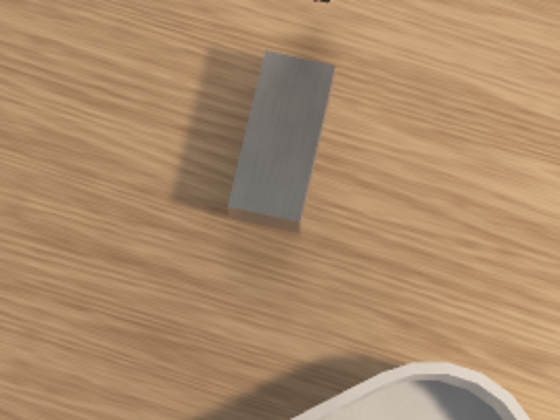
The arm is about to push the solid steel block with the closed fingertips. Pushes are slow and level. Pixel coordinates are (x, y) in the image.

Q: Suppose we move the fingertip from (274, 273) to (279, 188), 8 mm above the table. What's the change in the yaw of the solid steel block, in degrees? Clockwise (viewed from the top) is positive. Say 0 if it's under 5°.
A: 0

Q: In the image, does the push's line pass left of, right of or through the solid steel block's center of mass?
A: Through it

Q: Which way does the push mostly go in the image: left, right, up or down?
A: up
